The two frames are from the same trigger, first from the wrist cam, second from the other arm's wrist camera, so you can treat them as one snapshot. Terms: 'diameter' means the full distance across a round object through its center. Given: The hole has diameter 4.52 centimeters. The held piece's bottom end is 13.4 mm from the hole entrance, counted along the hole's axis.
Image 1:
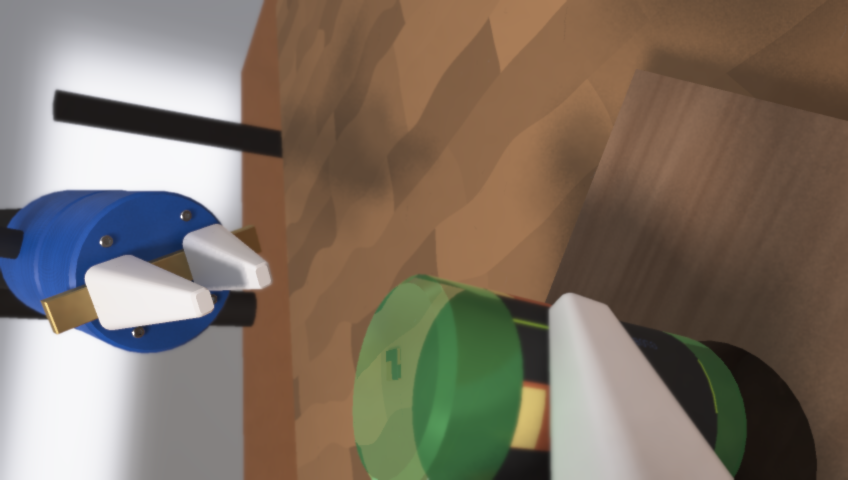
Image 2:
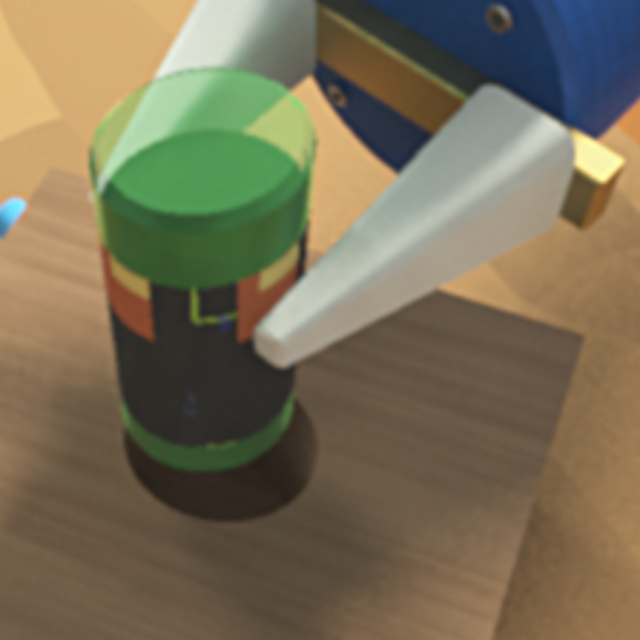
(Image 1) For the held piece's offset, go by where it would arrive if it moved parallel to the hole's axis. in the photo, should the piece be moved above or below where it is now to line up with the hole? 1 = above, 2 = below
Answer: 2
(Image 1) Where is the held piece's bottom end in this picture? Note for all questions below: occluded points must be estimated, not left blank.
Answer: (673,419)
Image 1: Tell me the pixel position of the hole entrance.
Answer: (713,438)
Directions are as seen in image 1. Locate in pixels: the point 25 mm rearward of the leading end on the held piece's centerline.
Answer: (589,406)
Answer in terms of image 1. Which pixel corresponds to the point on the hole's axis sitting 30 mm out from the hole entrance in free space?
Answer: (621,448)
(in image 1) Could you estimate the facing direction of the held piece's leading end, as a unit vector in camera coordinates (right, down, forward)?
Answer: [0.87, 0.23, 0.42]
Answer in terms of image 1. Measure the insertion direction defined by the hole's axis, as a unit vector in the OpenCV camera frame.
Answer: [0.88, 0.10, 0.47]
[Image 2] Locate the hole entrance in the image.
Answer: (220,441)
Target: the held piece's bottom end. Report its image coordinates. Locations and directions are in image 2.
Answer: (206,405)
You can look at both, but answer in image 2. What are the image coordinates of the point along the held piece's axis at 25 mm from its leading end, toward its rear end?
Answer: (205,328)
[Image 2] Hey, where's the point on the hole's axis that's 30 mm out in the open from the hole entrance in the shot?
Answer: (240,351)
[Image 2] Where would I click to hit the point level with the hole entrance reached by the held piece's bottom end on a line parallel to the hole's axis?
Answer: (199,443)
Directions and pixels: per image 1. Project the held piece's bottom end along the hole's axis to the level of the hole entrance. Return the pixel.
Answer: (712,416)
